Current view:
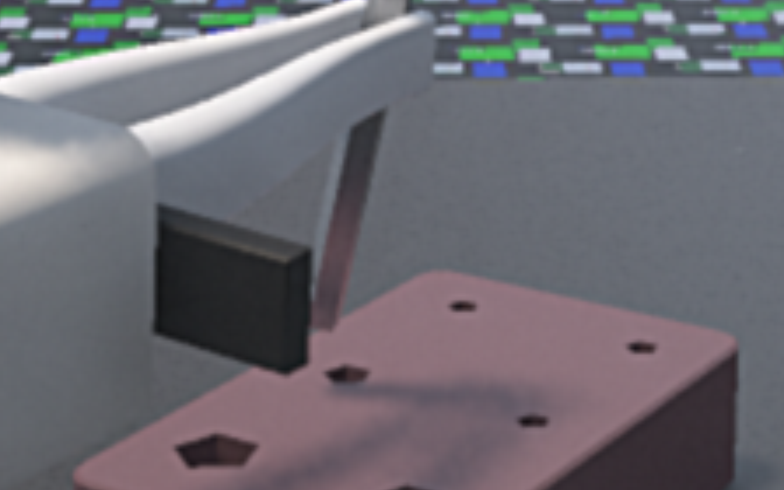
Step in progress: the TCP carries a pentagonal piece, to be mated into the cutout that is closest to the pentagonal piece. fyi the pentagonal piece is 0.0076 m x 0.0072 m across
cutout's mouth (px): [347, 374]
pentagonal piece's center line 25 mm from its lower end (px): [346, 198]
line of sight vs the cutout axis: 67°
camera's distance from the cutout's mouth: 49.5 cm
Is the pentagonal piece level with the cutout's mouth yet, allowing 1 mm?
no
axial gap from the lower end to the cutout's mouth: 13.6 mm
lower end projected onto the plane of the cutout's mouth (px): [320, 391]
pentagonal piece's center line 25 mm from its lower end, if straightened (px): [316, 188]
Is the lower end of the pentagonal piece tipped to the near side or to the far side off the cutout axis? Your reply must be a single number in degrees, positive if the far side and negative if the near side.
8
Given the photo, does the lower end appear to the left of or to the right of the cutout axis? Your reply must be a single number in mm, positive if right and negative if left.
-4.9
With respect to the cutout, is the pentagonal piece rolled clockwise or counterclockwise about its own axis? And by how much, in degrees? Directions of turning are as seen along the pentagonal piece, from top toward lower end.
Unclear from this view: probably between 12° clockwise and 27° counterclockwise. I'd look again from closer, or from another side.
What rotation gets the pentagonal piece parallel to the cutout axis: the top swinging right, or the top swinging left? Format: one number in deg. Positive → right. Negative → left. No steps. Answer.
-12
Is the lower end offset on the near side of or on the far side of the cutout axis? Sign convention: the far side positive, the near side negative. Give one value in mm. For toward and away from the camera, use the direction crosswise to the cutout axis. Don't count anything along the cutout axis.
-7.5
